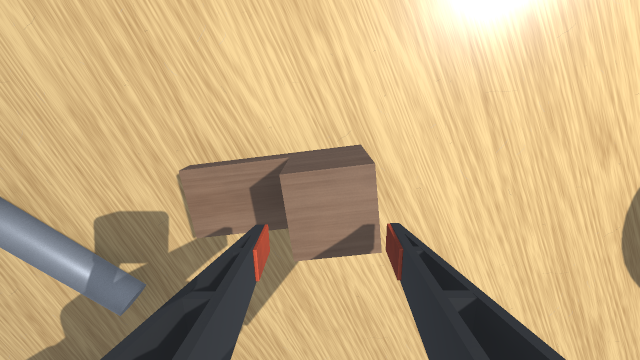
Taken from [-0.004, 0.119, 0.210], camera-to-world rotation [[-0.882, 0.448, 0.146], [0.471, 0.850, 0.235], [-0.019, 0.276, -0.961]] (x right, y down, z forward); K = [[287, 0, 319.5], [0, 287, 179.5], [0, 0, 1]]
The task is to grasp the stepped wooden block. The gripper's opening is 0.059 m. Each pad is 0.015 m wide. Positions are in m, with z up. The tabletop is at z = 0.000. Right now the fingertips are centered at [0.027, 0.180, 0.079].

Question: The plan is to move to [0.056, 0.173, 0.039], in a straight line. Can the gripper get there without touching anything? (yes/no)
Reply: no

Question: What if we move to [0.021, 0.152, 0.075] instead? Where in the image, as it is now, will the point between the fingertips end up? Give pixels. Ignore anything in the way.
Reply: [311, 182]

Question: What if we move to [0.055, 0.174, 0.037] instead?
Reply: [284, 218]

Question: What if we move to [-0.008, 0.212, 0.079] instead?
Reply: [416, 258]

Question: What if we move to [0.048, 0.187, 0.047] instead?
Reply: [301, 237]
